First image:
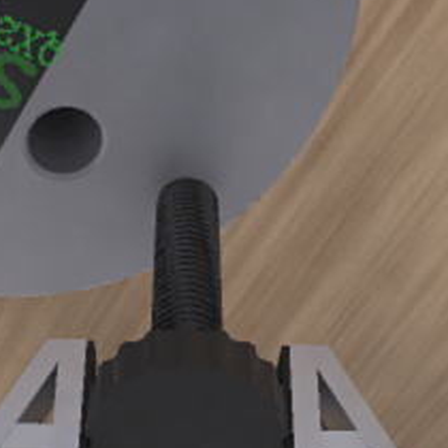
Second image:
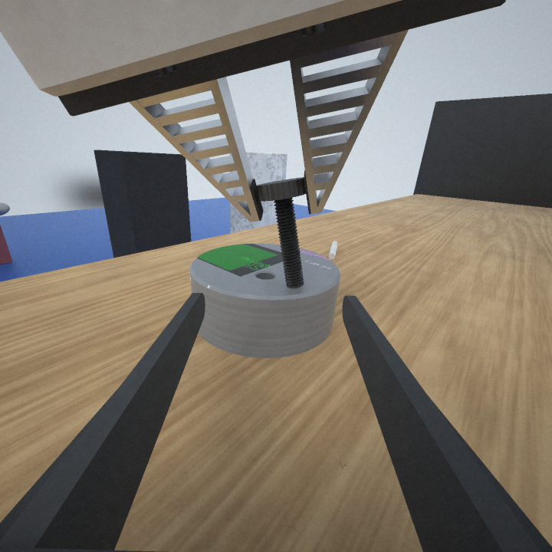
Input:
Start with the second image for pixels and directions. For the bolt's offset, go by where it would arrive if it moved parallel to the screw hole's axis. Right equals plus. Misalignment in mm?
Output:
14 mm
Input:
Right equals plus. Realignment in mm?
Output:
-14 mm
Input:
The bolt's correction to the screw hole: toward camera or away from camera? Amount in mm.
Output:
Away from camera, 11 mm.
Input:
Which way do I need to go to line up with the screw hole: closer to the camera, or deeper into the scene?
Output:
Deeper into the scene.
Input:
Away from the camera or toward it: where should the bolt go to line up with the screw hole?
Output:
Away from it
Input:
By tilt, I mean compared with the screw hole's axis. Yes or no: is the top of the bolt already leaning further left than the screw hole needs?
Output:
yes
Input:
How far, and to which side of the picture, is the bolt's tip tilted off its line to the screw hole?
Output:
11.9° to the right
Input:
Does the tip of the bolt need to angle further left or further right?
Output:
Further left
